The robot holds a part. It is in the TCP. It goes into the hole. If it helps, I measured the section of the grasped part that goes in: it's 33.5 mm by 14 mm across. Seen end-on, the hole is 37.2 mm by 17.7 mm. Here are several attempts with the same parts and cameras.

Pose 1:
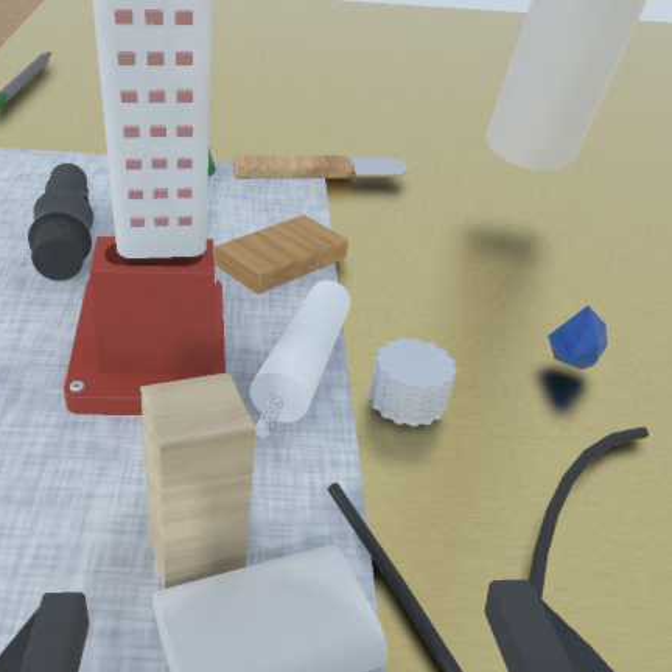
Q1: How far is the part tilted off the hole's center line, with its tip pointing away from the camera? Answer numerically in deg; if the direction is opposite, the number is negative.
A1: 11.3
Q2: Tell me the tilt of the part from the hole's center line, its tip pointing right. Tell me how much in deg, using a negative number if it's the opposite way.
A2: 0.5
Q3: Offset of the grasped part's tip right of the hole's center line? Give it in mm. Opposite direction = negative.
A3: 3
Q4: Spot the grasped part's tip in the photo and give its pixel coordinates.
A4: (161, 244)
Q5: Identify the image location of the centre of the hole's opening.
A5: (153, 254)

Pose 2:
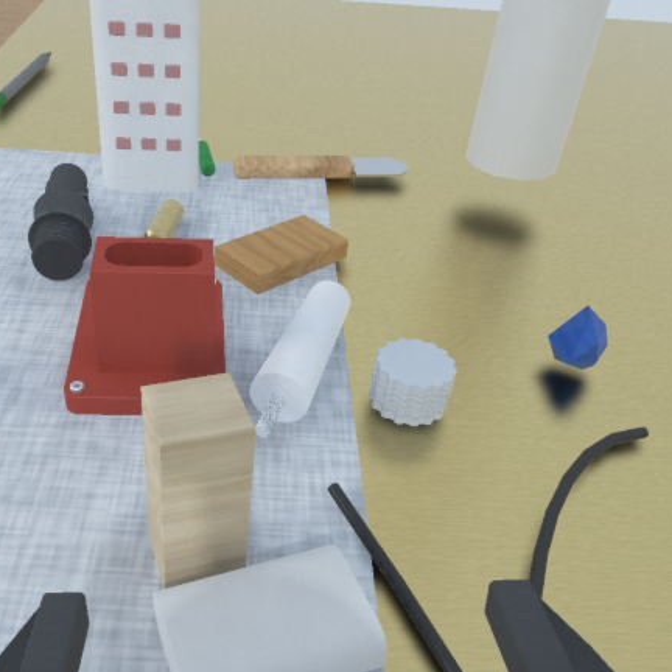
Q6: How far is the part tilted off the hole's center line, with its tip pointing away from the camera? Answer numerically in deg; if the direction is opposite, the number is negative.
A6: 0.0
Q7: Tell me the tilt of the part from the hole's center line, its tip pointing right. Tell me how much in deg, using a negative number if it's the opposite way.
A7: 0.0
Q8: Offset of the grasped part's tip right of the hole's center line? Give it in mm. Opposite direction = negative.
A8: 0
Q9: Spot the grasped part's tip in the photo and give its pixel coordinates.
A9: (151, 182)
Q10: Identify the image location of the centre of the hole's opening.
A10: (153, 254)

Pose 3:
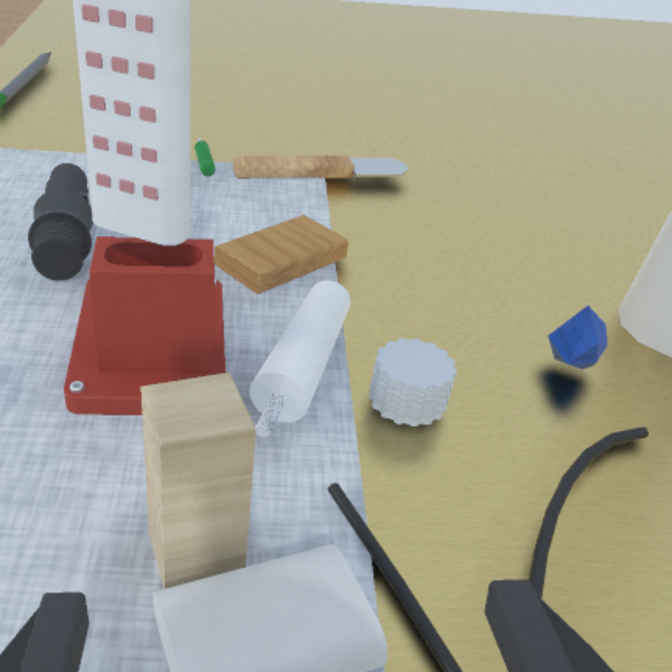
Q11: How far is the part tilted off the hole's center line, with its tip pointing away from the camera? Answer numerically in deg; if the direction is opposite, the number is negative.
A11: 0.0
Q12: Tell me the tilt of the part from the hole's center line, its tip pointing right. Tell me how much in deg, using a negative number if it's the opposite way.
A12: 0.0
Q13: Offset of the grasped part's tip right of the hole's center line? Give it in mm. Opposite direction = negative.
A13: -4
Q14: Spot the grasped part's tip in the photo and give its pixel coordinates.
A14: (141, 226)
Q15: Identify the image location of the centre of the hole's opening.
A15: (153, 254)

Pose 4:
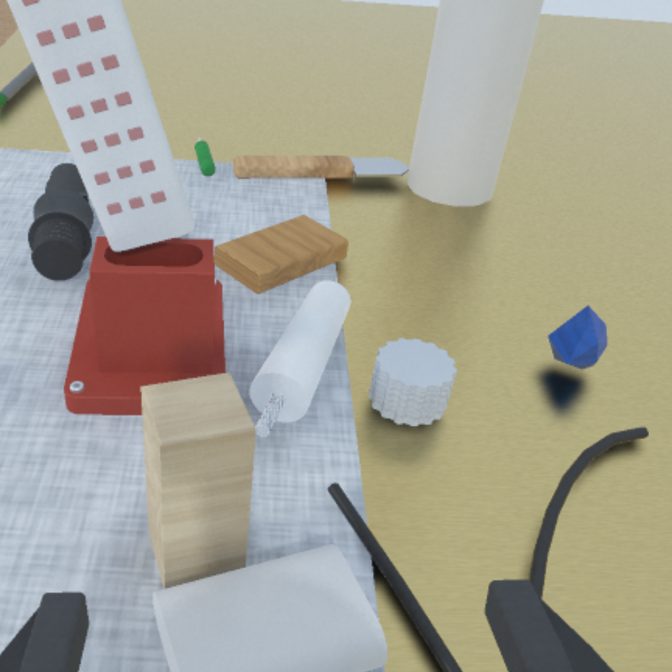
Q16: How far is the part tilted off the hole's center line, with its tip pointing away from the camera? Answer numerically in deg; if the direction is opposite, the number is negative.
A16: -2.6
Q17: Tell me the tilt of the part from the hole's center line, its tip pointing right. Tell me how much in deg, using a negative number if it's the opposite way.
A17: 17.1
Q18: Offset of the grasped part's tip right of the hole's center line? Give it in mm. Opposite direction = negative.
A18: 0
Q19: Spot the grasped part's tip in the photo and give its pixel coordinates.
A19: (152, 234)
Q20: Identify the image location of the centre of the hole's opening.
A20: (153, 254)

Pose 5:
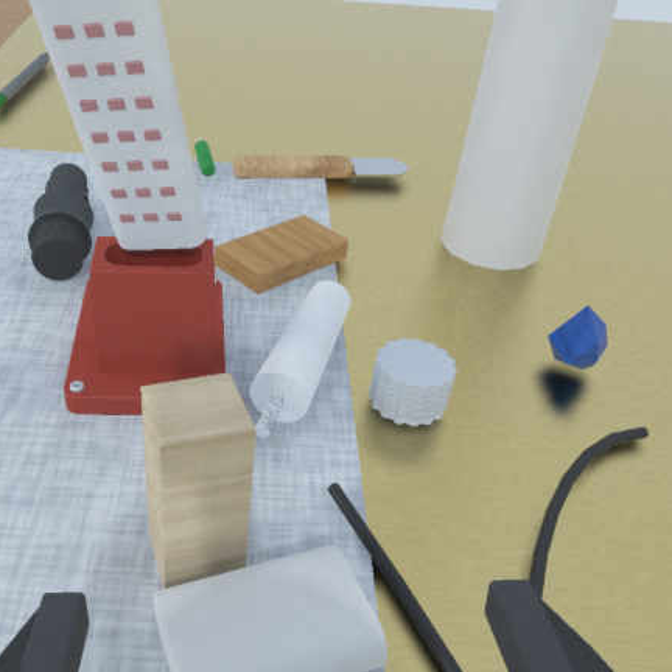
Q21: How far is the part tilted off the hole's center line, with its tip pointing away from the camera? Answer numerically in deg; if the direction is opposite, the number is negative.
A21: 18.7
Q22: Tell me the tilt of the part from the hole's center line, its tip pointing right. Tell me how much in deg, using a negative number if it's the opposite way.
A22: 10.4
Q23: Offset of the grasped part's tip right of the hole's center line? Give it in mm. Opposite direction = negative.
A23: 3
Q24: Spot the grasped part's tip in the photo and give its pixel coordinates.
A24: (162, 234)
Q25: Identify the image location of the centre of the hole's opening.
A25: (153, 254)

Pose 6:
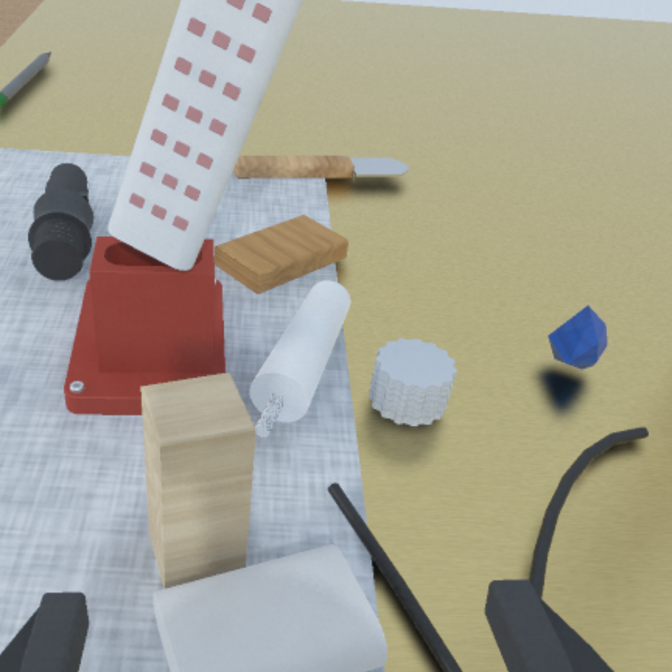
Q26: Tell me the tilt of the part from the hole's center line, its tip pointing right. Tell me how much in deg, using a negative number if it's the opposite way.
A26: -19.5
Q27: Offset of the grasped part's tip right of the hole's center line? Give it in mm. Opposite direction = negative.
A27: -1
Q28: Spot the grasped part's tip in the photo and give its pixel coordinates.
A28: (151, 245)
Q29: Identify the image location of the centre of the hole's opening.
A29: (153, 254)
